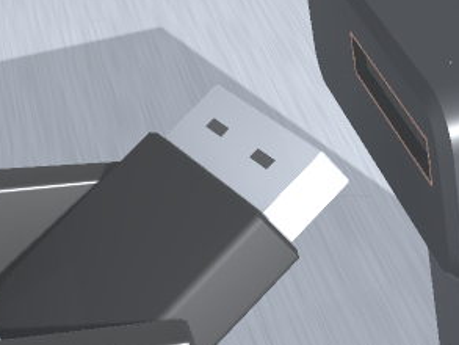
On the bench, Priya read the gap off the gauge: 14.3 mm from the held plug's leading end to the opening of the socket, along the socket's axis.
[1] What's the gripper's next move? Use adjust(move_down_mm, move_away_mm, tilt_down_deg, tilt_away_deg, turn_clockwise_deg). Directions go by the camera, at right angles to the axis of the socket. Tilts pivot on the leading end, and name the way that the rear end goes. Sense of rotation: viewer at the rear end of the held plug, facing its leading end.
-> adjust(0.0, -0.1, -33, -1, 4)
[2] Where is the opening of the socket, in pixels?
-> x=388, y=103
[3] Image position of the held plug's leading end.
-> x=279, y=129
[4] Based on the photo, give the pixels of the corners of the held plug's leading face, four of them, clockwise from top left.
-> x=216, y=83, x=322, y=151, x=350, y=180, x=242, y=110
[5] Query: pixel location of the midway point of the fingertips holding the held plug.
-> x=164, y=257
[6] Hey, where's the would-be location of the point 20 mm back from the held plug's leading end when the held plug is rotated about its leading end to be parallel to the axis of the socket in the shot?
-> x=120, y=166
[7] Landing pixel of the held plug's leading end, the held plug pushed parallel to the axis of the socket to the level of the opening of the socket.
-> x=388, y=103
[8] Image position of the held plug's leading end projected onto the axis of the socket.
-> x=279, y=129
